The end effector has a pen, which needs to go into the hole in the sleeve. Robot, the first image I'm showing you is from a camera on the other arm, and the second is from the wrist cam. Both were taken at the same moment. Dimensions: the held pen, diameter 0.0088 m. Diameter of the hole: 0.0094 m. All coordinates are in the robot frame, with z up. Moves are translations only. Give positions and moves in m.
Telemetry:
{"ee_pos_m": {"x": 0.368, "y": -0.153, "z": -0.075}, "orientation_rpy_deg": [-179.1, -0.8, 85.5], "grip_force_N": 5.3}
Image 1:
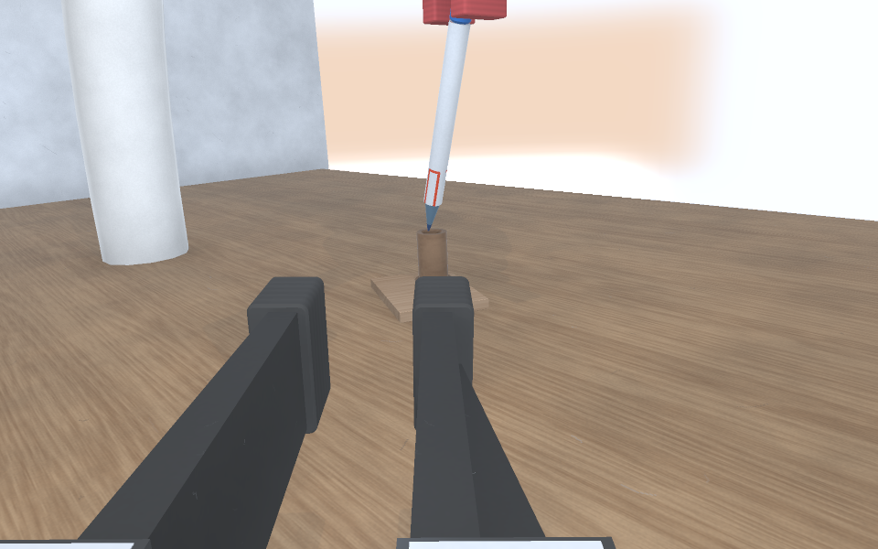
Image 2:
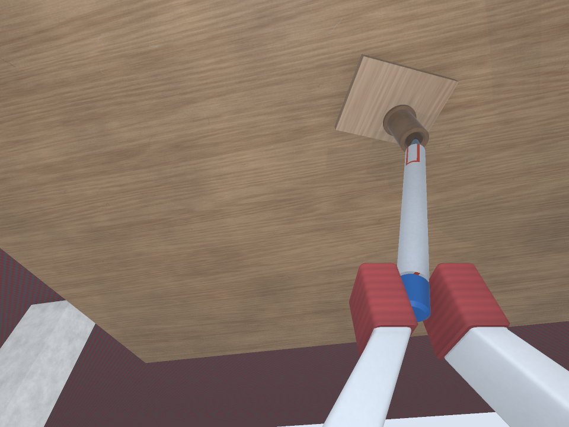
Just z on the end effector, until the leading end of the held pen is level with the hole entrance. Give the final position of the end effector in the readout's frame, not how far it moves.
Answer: {"x": 0.368, "y": -0.153, "z": -0.076}
